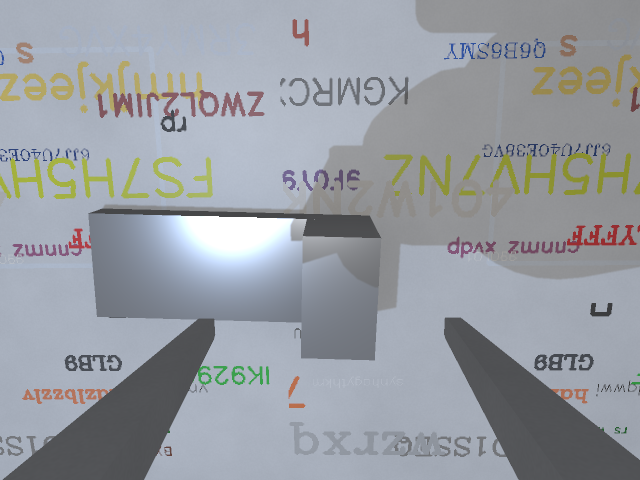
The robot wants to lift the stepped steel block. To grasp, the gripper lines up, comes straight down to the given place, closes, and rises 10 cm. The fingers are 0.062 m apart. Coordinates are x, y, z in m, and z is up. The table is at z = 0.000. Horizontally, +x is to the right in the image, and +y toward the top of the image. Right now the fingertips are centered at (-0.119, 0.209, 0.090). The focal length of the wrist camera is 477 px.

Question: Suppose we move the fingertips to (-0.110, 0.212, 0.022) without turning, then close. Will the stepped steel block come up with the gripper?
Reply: Yes.

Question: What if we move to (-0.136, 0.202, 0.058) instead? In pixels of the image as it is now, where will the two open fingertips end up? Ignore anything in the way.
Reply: (186, 309) and (369, 309)

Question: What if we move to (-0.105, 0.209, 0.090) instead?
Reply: (267, 326) and (497, 326)
